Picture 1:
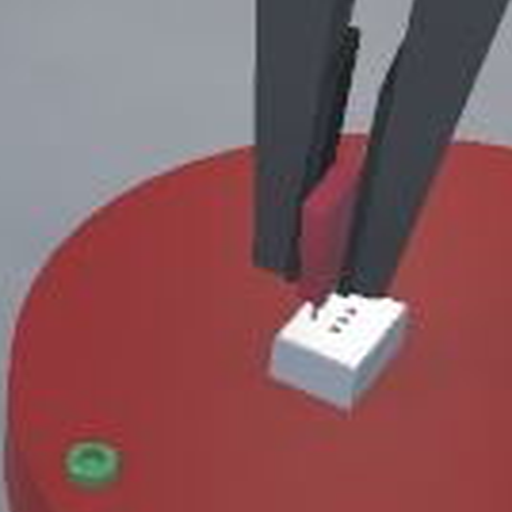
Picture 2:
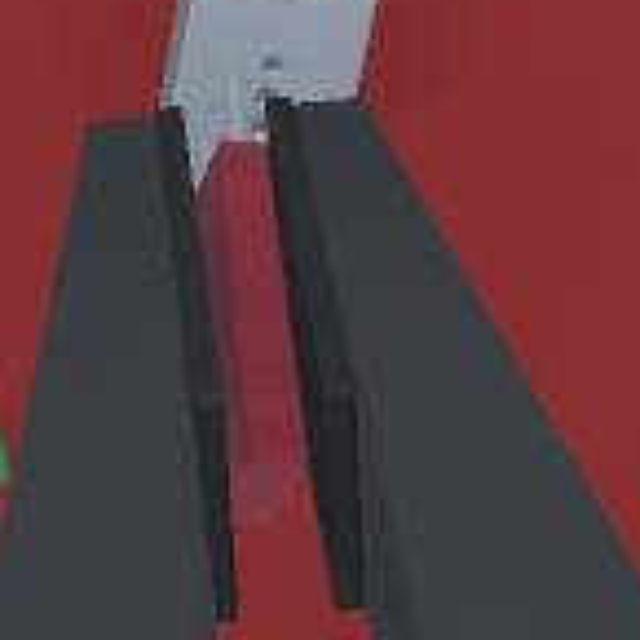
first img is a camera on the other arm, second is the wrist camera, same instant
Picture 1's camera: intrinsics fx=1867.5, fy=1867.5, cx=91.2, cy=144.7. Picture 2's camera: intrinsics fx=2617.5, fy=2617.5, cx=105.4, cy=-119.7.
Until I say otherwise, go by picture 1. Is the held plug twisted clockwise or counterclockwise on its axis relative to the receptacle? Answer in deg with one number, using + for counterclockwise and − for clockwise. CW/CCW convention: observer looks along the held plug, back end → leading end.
-4
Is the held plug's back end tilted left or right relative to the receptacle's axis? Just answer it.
left
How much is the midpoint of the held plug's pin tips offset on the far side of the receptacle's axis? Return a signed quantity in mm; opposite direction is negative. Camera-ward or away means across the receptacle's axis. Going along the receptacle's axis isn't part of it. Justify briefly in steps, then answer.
Picture 1: leading end at [323, 303], receptacle at [343, 320]
Picture 2: leading end at [220, 99], receptacle at [265, 96]
Let g be the gap along the axis, d the offset away from picture 1's camera, and s the offset to the right in picture 1
s ≈ -3.0 mm
In picture 1 it looks 1.7 mm out along the axis: 0.8 g + 0.6 d = 1.7
In picture 2 it looks -0.2 mm out along the axis: 0.54 g - 0.84 d - 0.04 s = -0.2
Solving: g = 1.2 mm, d = 1.2 mm
Final answer: 1.2
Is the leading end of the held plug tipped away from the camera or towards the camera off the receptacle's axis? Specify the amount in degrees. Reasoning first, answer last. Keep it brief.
If it were straight, the held plug would be seen about 53° from end-on
It's seen about 31° from end-on
Its back end leans 53 - 31 = 22° towards the camera, so its leading end points away from the camera
Final answer: away, 22°
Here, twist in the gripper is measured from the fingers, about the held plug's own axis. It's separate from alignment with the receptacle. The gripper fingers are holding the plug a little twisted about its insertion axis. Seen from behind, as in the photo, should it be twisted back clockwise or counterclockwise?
Counterclockwise
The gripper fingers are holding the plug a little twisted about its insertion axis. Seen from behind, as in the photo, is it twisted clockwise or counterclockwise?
Clockwise
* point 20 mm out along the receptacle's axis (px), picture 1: [364, 200]
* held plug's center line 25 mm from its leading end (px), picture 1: [331, 202]
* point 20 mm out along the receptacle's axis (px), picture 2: [291, 271]
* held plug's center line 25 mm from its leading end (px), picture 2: [253, 434]
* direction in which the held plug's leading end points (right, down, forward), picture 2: [-0.05, -0.76, 0.64]
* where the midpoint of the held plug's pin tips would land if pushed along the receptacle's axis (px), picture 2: [219, 90]
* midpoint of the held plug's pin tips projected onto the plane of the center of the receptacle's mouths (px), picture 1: [322, 310]
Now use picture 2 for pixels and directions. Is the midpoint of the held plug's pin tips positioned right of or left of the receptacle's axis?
left
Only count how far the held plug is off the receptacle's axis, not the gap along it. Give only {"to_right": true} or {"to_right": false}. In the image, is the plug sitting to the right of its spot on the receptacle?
{"to_right": false}
